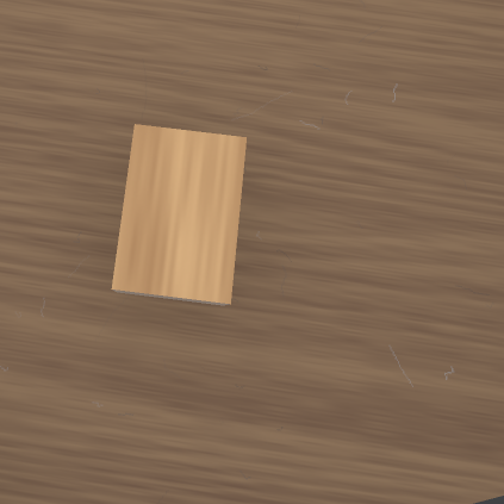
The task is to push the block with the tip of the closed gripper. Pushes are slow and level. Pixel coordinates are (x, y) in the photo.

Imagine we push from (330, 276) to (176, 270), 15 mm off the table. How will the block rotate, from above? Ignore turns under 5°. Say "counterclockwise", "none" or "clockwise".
clockwise
